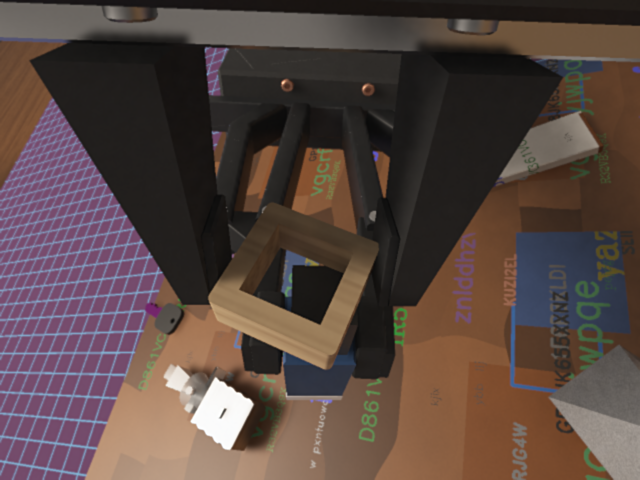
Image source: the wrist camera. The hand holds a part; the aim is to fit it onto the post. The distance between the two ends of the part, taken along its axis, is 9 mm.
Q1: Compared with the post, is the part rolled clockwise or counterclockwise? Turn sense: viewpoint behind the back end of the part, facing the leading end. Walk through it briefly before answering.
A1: Across its leading end, its midline runs from x=245, y=269 to x=353, y=315
Matched to the post, that would run from x=237, y=291 to x=357, y=292
So it's rolled about 24° clockwise
Answer: clockwise

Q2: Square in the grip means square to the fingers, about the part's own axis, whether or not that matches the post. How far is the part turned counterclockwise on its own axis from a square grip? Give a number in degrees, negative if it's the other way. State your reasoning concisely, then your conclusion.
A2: Across its leading end, its midline runs from x=245, y=269 to x=353, y=315
Square in the fingers, that would run from x=237, y=291 to x=357, y=292
So it's rolled about 24° clockwise
Answer: -24

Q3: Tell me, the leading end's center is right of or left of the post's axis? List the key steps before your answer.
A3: Leading end at x=297, y=292, post at x=323, y=294
Gap along the axis ≈ 1.7 mm
Pushed straight on, it lands at x=297, y=295
Its miss has a component of 25.8 px left
Scale that way ≈ 5.06 px/mm
Offset = 25.8 / 5.06 = 5.1 mm
Answer: left
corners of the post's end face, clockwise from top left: x=292, y=265, x=354, y=265, x=357, y=325, x=290, y=324
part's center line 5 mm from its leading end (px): x=298, y=280
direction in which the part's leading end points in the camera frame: [-0.05, 0.54, 0.84]
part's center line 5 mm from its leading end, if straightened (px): x=297, y=280
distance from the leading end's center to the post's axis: 5.1 mm
